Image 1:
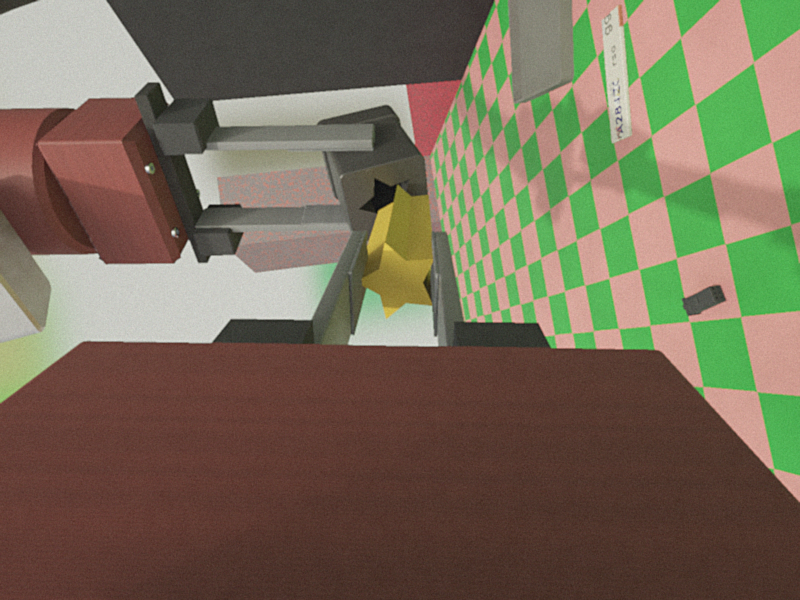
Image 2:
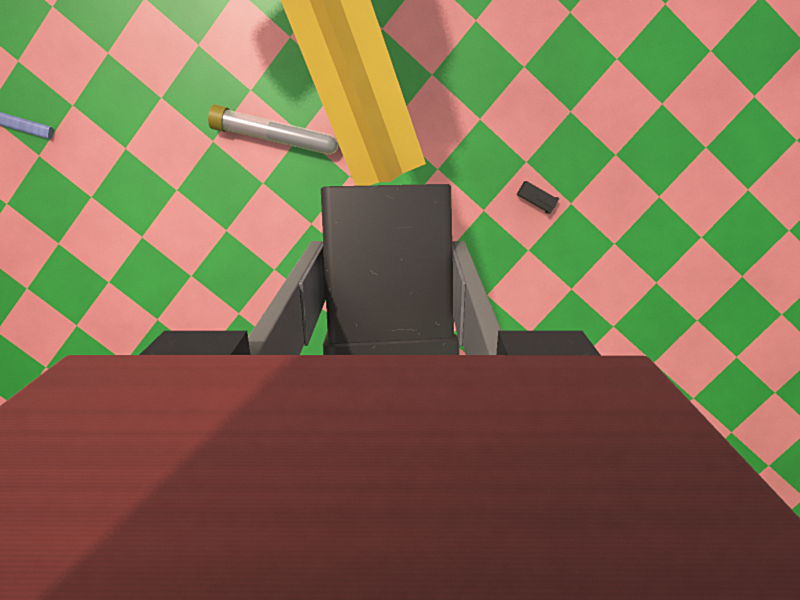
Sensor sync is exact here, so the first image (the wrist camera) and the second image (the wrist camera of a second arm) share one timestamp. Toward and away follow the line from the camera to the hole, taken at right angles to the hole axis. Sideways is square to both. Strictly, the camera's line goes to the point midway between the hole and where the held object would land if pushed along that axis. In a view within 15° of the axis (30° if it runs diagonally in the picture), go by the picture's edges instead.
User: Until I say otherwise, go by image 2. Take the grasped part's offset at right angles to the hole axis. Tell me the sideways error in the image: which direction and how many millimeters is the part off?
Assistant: Right, 2.8 mm

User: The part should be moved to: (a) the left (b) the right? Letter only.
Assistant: a

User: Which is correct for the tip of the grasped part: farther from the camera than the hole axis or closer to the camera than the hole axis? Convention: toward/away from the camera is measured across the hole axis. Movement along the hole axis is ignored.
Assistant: farther

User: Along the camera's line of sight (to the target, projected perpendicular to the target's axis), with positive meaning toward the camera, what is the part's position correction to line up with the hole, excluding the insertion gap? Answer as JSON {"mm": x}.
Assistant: {"mm": 6.6}

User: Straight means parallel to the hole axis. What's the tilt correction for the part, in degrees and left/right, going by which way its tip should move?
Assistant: 19° left

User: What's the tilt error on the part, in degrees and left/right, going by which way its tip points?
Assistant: 19° right

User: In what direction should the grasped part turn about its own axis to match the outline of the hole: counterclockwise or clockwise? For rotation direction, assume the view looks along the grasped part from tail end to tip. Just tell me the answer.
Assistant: counterclockwise

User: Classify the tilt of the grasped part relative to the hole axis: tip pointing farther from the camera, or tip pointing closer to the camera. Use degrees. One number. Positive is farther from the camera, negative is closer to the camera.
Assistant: 17

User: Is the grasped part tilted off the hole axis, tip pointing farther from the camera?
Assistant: yes
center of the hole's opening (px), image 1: [388, 201]
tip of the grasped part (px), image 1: [406, 211]
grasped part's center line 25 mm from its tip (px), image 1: [404, 225]
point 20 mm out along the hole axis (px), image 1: [400, 224]
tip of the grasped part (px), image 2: [391, 174]
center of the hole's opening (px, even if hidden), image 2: [383, 192]
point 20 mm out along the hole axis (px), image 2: [380, 126]
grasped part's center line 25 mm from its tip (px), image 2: [362, 96]
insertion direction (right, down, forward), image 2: [0.03, 0.99, 0.11]
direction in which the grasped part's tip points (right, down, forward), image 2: [0.35, 0.86, 0.38]
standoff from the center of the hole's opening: 6.2 mm
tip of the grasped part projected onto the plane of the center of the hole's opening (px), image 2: [392, 194]
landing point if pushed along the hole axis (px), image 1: [402, 204]
